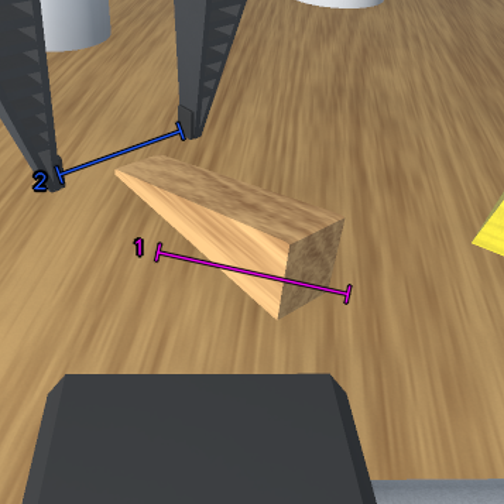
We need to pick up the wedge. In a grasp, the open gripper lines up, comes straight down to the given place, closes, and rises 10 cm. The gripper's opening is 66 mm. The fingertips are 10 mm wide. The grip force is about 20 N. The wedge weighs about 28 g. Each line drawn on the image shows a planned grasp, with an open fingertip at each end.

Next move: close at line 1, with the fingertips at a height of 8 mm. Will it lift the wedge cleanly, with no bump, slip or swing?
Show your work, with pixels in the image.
Open fingertips: [158, 252] and [347, 294]
Way in: clear.
The fingers overlap it by 24 mm from their tips.
They meet a corner or a slope.
That's too steep for friction to hold.
Answer: No.
